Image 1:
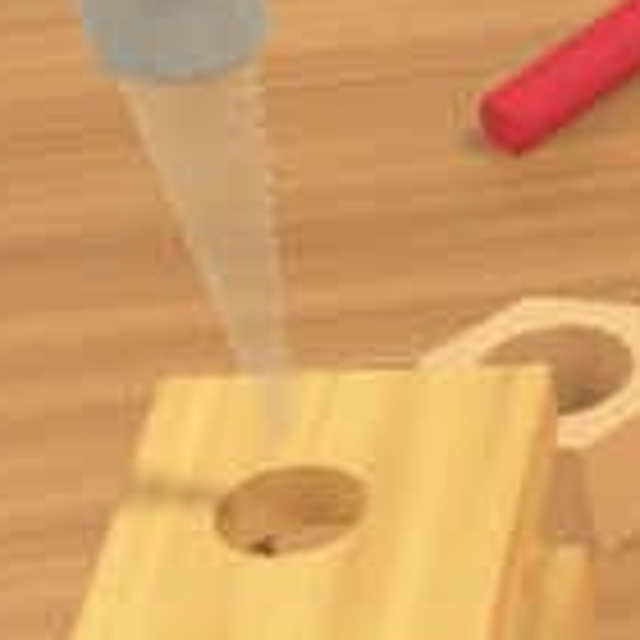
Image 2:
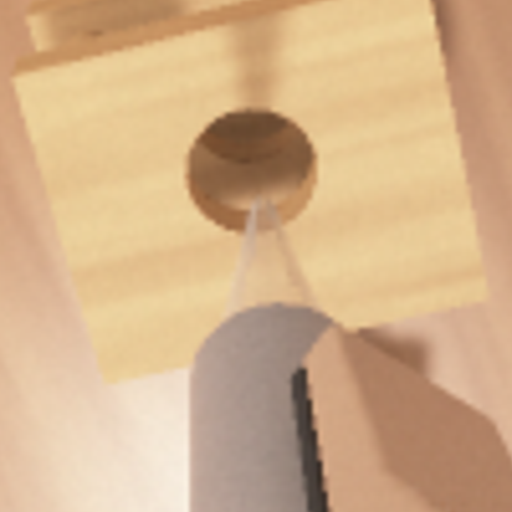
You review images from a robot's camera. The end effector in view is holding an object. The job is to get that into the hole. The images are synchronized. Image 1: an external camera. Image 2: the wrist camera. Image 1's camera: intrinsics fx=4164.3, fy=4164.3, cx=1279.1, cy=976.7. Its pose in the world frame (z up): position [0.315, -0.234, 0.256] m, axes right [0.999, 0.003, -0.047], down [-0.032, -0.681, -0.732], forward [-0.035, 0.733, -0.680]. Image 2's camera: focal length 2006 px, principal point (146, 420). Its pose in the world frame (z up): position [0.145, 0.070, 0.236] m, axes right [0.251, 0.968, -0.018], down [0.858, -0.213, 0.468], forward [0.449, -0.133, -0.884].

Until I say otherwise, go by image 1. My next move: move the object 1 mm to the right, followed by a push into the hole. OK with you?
Not yet. That move goes the wrong way. Shift the object 1 mm to the left. Then slide it straight in.
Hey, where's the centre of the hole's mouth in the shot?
(290, 509)
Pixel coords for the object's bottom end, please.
(281, 428)
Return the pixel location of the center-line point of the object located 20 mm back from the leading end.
(230, 229)
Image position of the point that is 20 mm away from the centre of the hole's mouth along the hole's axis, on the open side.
(240, 316)
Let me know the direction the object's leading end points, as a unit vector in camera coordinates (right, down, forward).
[0.05, 0.73, 0.68]
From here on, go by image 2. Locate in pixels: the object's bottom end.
(262, 207)
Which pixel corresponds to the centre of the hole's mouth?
(251, 172)
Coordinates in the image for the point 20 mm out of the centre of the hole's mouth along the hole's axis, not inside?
(257, 249)
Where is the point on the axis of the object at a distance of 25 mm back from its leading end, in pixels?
(272, 315)
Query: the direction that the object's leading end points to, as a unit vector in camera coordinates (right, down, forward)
[0.02, -0.47, 0.88]
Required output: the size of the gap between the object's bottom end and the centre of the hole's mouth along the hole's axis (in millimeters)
8
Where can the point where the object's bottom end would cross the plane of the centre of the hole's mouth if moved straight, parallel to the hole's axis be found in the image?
(260, 177)
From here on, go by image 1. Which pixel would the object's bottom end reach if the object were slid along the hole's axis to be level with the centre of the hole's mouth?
(301, 504)
